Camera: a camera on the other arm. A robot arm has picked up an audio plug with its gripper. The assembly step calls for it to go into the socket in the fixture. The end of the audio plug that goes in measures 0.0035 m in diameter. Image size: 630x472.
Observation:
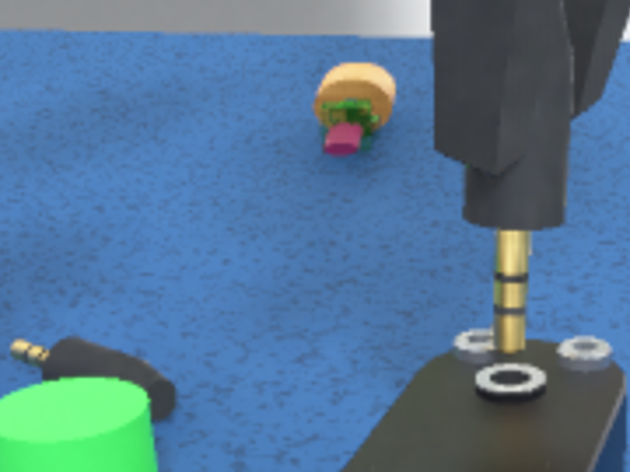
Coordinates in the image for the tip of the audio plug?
[508, 350]

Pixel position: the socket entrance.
[510, 377]

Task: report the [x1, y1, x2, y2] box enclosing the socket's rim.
[489, 369, 531, 386]

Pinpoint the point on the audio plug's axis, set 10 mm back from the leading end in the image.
[512, 257]

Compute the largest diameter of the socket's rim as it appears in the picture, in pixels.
42 px

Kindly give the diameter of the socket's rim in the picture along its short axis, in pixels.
16 px

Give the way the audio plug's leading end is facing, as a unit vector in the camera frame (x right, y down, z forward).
[-0.04, 0.93, 0.37]

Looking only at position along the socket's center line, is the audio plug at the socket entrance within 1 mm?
yes

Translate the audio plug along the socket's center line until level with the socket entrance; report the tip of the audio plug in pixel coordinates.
[508, 356]

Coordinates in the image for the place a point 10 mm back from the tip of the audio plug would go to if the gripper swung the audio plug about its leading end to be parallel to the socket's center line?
[506, 259]

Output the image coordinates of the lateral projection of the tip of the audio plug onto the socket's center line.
[510, 371]

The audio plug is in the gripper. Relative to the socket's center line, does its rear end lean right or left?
right

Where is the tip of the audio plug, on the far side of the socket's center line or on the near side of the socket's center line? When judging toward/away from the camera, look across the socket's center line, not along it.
far side

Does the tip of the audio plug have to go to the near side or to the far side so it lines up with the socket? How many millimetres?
near side, 5.7 mm
